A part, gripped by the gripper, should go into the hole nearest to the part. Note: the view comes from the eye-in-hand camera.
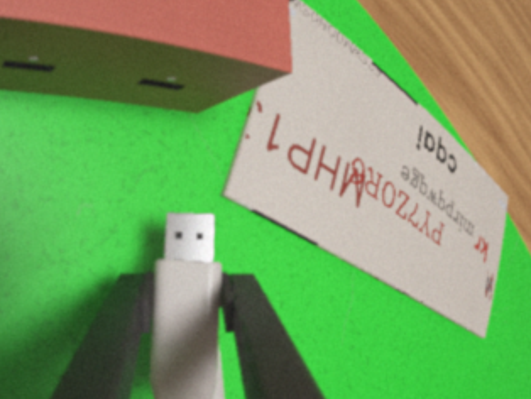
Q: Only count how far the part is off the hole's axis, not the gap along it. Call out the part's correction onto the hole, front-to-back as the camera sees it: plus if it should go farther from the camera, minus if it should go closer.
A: -3.3 mm
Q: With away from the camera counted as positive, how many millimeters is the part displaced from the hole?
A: 3.3 mm
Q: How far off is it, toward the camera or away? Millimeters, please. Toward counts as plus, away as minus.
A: -3.3 mm
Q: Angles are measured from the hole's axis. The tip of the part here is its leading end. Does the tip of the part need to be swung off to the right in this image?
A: No.
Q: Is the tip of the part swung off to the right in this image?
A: Yes.
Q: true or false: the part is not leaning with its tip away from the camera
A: false
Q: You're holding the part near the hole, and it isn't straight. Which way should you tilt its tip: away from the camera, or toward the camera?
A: toward
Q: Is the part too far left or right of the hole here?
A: right
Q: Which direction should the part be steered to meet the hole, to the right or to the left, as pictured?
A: It should be steered to the left.
